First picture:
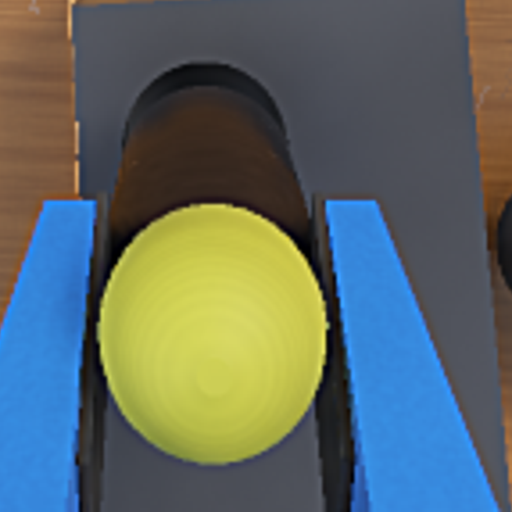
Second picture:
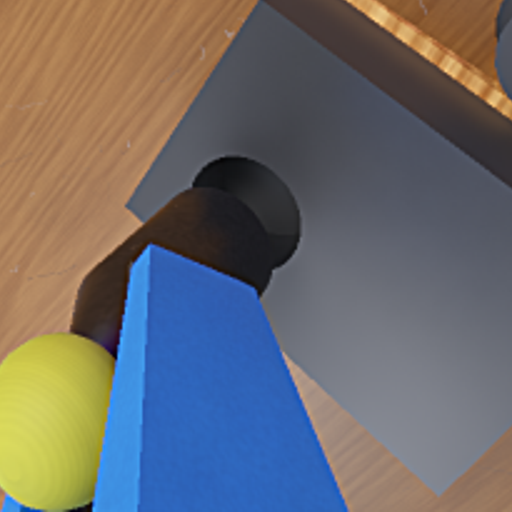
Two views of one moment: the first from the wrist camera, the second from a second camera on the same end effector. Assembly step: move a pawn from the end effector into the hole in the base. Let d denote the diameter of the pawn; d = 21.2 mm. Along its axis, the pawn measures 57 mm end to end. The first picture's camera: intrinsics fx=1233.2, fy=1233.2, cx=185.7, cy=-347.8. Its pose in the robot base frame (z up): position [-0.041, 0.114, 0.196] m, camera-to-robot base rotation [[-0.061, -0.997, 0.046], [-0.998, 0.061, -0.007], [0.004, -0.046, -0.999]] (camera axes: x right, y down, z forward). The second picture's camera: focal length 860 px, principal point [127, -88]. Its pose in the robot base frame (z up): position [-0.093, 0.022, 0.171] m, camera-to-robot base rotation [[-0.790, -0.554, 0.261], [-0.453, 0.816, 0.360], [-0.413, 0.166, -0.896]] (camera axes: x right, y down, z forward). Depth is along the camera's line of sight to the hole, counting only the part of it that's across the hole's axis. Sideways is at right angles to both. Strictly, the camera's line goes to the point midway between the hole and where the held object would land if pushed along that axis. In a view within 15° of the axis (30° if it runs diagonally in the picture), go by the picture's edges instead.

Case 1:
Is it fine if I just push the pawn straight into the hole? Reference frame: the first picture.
Yes. It's lined up and straight, so push it straight in.
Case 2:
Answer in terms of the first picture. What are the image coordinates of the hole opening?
[204, 147]
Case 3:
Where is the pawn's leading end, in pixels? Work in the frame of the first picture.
[206, 175]
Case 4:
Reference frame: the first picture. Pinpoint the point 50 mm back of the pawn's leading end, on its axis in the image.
[213, 338]
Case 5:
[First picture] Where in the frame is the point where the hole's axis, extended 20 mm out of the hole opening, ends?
[207, 190]
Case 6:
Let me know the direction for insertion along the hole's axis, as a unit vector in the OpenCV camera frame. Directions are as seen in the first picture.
[0.00, 0.15, 0.99]
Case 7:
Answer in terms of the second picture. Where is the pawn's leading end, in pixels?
[215, 245]
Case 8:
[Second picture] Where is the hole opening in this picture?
[243, 214]
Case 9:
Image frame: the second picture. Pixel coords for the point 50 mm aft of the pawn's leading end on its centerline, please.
[48, 428]
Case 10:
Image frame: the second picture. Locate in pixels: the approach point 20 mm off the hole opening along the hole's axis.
[198, 264]
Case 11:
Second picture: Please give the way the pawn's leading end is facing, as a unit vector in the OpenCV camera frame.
[0.49, -0.11, 0.86]
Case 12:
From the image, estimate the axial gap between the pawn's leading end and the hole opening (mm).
12.9 mm
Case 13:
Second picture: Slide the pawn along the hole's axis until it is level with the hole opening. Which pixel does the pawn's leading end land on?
[243, 214]
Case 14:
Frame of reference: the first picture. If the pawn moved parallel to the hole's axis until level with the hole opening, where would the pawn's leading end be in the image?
[205, 148]
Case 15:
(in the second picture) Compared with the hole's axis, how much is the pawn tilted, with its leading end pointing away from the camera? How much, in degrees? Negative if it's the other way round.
-0.2
